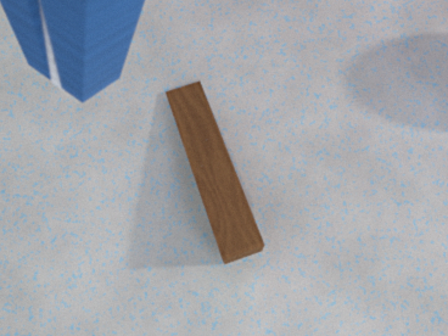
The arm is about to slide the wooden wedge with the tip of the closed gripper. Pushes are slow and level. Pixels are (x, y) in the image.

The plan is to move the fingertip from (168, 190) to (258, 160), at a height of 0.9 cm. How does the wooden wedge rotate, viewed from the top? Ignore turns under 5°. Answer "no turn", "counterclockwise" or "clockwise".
clockwise
